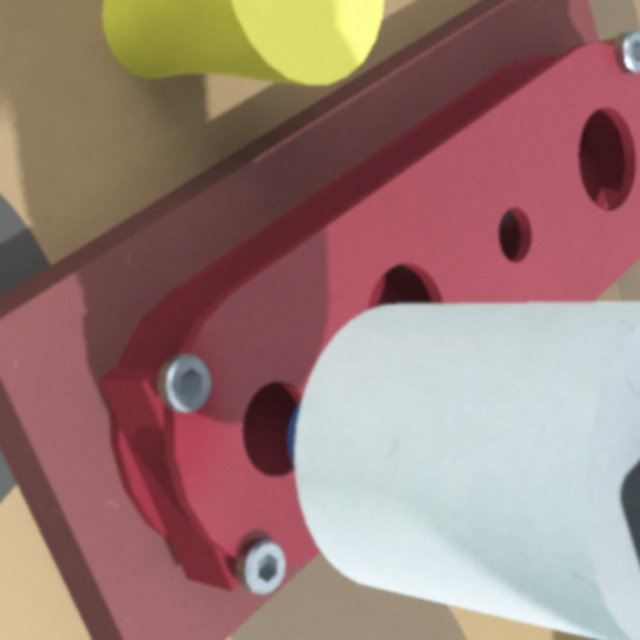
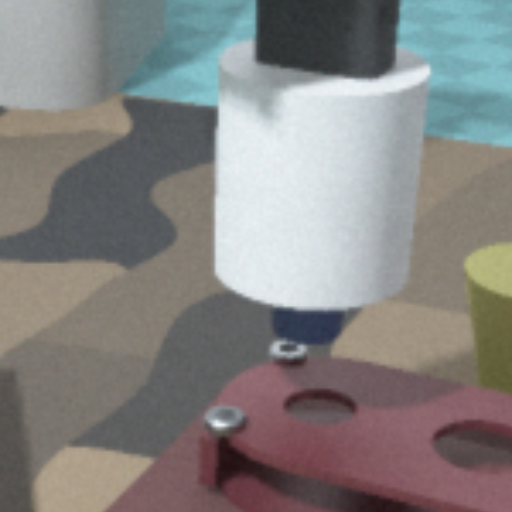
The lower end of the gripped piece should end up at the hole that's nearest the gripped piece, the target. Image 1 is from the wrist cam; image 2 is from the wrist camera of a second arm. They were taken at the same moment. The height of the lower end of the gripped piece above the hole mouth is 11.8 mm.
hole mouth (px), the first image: (278,428)
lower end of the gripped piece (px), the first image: (321,437)
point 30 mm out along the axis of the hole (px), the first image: (480,450)
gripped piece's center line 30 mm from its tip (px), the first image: (554,462)
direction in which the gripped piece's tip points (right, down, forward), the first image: [-0.59, -0.02, 0.81]
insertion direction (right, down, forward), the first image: [-0.59, -0.02, 0.81]
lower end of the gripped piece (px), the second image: (307,329)
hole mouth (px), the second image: (320,406)
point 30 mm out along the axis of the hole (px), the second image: (333,232)
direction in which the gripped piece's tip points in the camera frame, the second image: [-0.03, 0.82, 0.57]
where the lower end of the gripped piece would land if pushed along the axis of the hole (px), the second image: (302,394)
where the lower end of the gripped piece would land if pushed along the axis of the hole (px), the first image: (250,429)
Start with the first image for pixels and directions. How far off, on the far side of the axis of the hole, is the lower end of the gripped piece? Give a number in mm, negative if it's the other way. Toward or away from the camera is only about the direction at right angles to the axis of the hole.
-4.7
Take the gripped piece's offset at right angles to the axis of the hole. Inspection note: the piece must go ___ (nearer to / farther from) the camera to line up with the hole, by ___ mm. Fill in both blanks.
Farther from, 4.7 mm
